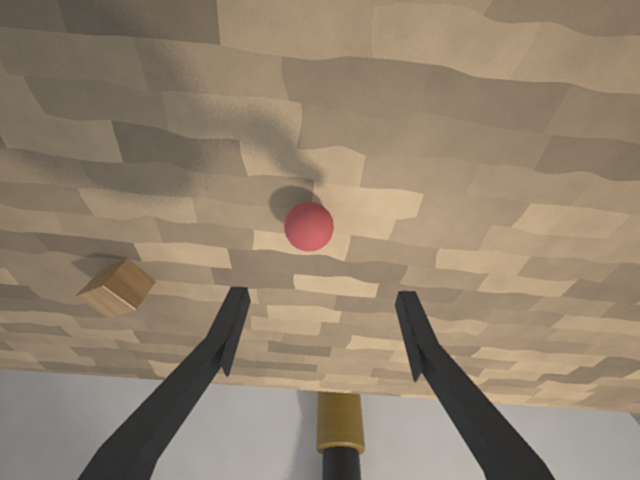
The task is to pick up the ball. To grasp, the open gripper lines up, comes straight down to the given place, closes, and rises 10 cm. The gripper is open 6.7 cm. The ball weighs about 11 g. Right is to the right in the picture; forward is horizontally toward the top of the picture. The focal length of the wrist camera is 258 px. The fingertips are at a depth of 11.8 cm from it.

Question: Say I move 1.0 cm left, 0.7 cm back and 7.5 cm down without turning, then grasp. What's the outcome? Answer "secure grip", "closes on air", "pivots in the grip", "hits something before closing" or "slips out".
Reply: secure grip
